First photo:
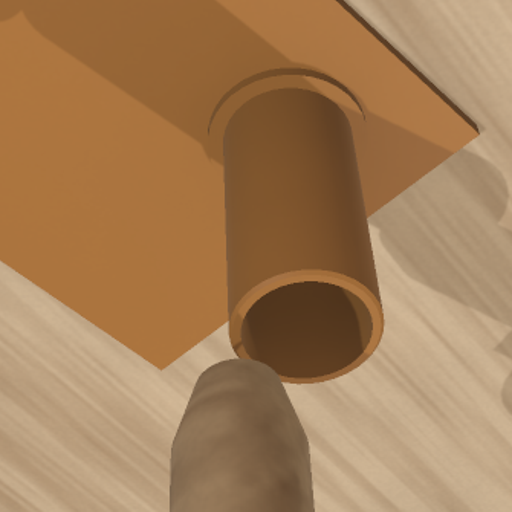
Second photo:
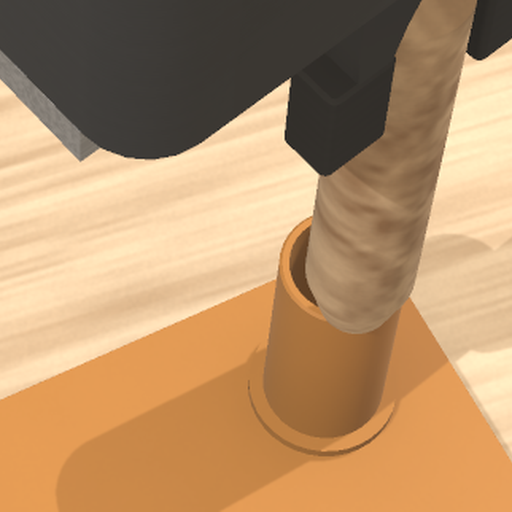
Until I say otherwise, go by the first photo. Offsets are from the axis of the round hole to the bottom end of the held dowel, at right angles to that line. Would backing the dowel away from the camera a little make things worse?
Yes
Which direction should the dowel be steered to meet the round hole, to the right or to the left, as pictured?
It should be steered to the right.
